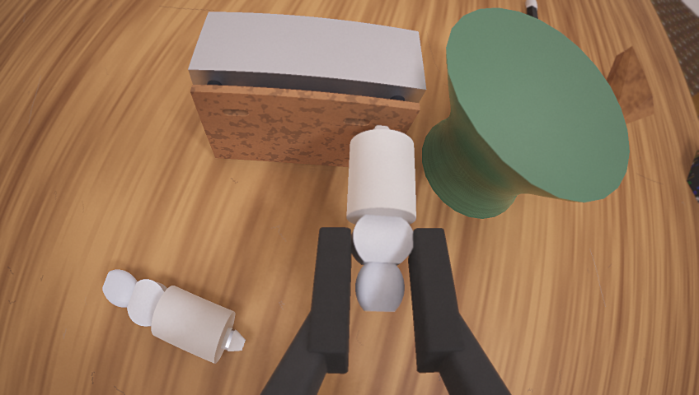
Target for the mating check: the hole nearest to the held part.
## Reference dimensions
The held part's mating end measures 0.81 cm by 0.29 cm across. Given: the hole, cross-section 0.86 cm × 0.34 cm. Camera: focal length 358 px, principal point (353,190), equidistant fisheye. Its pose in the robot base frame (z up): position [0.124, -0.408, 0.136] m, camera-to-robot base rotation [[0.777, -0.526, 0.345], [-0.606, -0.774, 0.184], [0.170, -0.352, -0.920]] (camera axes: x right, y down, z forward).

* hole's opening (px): (356,121)
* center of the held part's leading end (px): (381,126)
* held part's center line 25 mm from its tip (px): (381,200)
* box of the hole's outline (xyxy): [343, 118, 369, 125]
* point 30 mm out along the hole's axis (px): (356,209)
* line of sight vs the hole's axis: 58°
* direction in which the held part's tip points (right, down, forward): [0.04, -0.93, 0.38]
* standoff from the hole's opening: 3 mm
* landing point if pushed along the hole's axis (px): (381,119)
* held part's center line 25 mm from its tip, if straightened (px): (384,201)

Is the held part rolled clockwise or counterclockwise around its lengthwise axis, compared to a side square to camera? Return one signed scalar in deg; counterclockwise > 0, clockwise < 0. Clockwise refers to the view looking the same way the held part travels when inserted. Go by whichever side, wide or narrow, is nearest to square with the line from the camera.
-11

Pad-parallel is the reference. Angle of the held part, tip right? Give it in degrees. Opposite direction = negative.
+1

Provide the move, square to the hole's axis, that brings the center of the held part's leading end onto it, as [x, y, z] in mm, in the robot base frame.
[-6.0, 4.8, -3.0]

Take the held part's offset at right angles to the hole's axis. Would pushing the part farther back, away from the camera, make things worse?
No

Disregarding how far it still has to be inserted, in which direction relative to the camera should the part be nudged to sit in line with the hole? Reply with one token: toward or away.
away

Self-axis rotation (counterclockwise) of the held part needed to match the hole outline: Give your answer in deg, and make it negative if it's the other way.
-2

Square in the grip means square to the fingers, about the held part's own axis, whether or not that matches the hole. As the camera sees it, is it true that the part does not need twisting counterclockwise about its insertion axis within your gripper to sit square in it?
No

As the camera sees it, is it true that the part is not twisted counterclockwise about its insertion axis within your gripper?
Yes

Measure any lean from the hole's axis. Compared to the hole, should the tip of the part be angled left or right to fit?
Left.

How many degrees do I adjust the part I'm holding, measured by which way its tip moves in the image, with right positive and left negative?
-2°

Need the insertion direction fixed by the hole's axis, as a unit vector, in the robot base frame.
[0.62, 0.78, 0.00]

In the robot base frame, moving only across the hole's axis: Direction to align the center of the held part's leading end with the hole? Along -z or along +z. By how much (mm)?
-z, 3 mm

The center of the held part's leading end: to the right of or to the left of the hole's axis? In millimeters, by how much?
right, 8 mm

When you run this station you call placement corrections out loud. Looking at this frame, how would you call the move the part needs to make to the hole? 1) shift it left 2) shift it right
1
